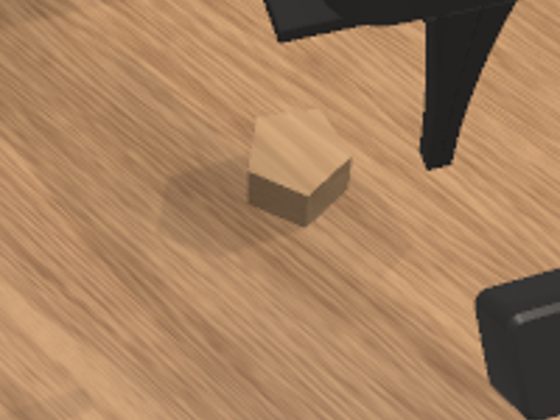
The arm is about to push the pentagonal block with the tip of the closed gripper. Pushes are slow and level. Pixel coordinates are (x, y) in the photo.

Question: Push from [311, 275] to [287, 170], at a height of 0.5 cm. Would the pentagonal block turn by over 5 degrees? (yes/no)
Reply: no
